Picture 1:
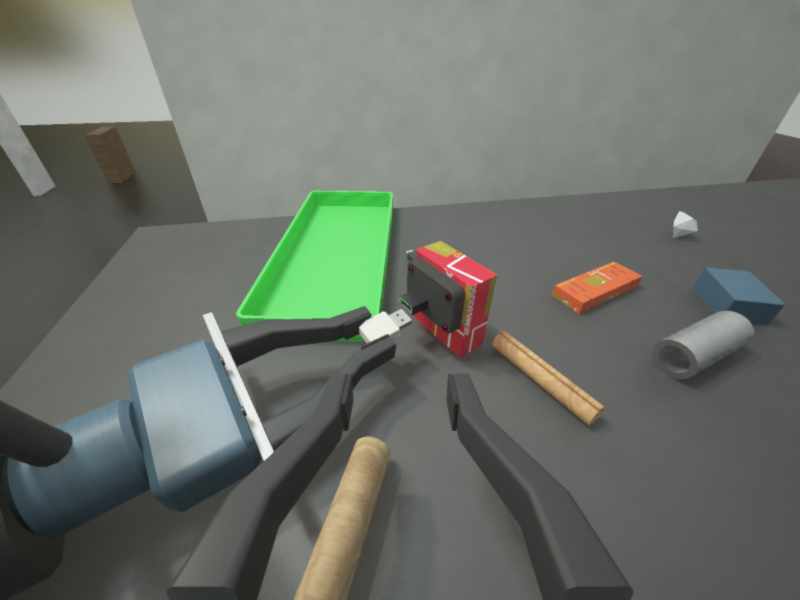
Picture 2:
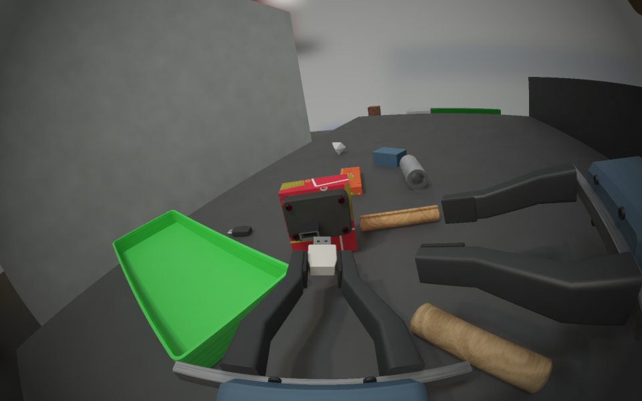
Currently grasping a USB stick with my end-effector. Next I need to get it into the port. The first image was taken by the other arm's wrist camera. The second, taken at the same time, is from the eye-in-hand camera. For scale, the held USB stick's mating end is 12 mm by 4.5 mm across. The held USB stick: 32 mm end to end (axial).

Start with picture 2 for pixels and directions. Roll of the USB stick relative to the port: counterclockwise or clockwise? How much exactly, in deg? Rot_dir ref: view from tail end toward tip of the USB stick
clockwise, 9°

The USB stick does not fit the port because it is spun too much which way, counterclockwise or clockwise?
clockwise

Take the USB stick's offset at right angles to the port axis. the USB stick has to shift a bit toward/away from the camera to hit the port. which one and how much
away, 2 mm

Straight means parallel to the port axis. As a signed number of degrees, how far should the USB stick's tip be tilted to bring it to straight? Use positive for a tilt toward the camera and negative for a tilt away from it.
-5°

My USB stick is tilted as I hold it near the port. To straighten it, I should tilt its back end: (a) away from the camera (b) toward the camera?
b

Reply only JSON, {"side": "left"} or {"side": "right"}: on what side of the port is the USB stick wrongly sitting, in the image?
{"side": "right"}

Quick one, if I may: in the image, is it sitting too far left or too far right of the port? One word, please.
right
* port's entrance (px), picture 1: (405, 305)
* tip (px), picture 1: (406, 316)
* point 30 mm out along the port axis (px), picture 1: (368, 322)
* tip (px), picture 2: (322, 238)
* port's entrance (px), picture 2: (309, 235)
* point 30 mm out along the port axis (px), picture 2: (307, 261)
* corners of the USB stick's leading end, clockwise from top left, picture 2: (313, 236), (330, 236), (330, 241), (313, 241)
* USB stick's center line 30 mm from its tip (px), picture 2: (322, 268)
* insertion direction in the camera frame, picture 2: [0.00, -0.41, 0.91]
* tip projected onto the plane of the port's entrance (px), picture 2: (322, 234)
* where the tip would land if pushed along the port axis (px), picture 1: (413, 312)

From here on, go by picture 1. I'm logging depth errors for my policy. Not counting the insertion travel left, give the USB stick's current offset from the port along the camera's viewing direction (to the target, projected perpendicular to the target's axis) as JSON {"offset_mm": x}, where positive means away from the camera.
{"offset_mm": -7}

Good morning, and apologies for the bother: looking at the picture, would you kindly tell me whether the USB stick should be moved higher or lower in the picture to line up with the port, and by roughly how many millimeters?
Higher, by 7 mm
